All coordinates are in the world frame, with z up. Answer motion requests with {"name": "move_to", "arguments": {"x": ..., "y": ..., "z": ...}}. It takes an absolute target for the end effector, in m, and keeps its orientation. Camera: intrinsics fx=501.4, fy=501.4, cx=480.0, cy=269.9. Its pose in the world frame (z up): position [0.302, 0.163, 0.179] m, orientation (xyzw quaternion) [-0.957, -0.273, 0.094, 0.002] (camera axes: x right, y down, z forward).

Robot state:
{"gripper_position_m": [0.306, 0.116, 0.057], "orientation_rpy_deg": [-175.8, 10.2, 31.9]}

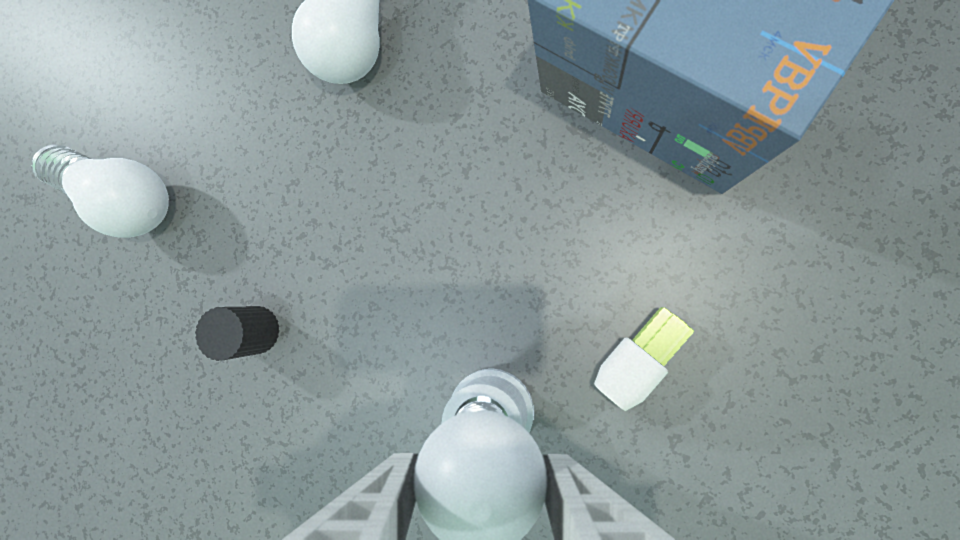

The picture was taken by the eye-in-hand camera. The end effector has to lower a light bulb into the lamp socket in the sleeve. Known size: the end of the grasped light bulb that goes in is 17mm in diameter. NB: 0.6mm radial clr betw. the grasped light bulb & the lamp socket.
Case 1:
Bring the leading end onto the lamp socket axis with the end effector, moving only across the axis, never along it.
{"name": "move_to", "arguments": {"x": 0.306, "y": 0.115, "z": 0.057}}
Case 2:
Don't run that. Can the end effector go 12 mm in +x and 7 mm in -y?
{"name": "move_to", "arguments": {"x": 0.318, "y": 0.109, "z": 0.057}}
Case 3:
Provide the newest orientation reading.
[-175.8, 10.2, 31.9]
